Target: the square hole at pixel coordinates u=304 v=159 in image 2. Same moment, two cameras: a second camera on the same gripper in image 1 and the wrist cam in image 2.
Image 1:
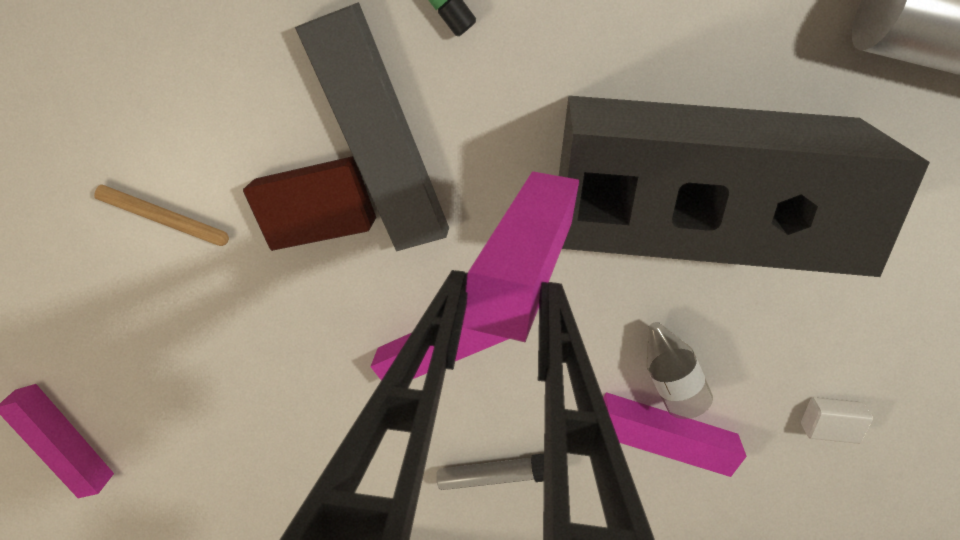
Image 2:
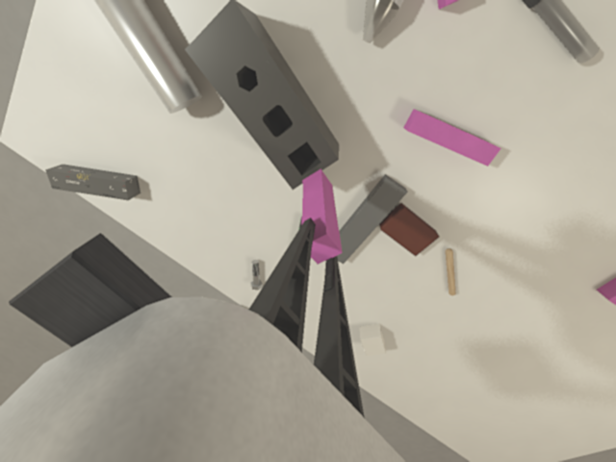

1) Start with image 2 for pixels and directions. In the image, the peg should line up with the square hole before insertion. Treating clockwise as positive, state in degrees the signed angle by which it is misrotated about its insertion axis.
+2°
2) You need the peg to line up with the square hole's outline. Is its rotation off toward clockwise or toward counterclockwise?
It's off toward clockwise.
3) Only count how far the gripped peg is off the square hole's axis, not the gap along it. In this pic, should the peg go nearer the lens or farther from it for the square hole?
Nearer
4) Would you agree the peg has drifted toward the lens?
No
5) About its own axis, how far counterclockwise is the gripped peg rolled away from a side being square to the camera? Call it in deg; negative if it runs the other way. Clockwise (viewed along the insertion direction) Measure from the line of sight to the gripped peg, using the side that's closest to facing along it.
+30
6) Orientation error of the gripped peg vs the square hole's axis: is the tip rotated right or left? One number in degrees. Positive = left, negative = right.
+8
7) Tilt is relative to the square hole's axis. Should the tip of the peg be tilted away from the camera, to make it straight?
Yes
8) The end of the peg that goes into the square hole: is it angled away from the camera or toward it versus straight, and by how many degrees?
Toward the camera, 7°
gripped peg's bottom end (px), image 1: (552, 197)
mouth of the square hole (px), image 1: (607, 199)
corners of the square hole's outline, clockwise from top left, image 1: (584, 172), (638, 176), (629, 225), (577, 220)
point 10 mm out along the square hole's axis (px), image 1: (609, 211)
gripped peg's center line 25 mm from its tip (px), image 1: (537, 226)
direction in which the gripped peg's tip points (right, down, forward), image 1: [0.27, -0.46, 0.85]
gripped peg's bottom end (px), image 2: (317, 182)
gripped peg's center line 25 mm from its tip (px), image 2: (318, 200)
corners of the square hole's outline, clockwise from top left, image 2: (287, 155), (307, 141), (321, 162), (301, 175)
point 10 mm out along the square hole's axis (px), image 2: (302, 163)
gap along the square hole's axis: 4.6 mm
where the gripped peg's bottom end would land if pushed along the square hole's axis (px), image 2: (318, 180)
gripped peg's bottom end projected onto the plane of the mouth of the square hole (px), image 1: (552, 192)
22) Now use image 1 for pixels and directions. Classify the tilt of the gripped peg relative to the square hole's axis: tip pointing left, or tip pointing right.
right
